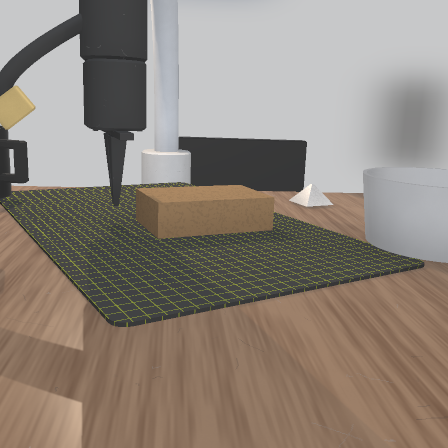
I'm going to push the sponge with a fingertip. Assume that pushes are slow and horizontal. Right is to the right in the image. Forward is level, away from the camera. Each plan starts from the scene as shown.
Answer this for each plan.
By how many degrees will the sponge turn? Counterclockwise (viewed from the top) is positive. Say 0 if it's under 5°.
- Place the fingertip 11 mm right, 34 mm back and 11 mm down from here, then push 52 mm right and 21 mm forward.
0
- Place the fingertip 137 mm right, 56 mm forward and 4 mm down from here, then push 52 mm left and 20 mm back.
16
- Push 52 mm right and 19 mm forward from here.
-15
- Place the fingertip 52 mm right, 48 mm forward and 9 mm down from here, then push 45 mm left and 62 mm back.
15
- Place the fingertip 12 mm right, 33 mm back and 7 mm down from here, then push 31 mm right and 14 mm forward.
0
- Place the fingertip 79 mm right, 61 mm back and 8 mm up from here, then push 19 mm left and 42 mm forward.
-23
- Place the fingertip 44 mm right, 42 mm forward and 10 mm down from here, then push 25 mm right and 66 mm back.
41
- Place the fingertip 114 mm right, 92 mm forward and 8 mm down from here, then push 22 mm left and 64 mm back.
-12
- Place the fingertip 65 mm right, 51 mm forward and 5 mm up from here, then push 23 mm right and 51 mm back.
-11
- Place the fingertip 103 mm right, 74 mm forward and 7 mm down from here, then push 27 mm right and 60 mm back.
-33
